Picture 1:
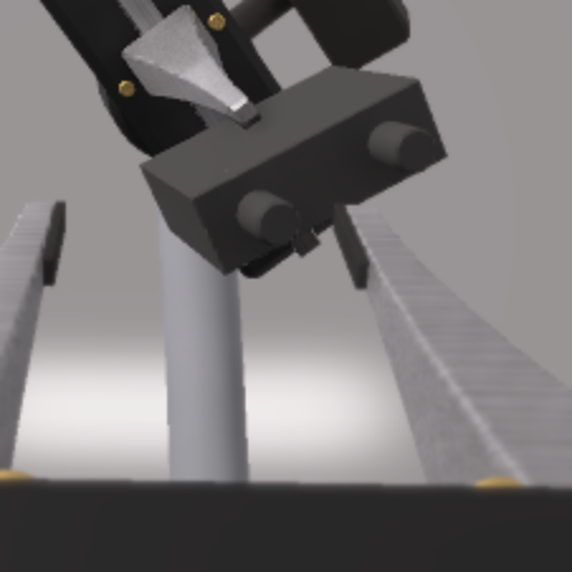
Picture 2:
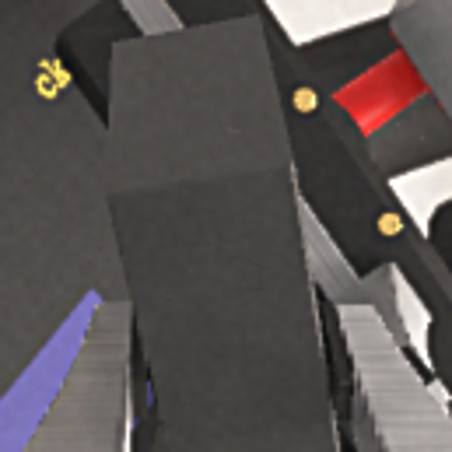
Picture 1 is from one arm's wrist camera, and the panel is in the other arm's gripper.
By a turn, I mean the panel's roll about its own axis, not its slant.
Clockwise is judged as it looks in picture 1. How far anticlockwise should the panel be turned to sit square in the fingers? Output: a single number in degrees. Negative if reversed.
11

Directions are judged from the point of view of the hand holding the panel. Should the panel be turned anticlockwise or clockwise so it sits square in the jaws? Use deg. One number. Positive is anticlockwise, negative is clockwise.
-11

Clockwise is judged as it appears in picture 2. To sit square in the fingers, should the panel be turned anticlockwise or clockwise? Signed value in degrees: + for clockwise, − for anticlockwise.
11

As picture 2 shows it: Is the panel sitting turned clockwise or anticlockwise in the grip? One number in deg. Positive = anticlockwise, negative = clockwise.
11
